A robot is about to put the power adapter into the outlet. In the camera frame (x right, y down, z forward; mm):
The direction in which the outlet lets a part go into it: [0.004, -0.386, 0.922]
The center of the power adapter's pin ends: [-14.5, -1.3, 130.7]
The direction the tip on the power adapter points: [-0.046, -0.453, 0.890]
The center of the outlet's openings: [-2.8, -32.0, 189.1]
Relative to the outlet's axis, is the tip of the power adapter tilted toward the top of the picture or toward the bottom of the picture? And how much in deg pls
Up, 4°
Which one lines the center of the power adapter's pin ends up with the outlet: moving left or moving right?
Right
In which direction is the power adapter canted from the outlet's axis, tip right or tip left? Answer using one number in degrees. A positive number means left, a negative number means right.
3
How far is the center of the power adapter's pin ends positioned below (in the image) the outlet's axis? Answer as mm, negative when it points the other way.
5.8
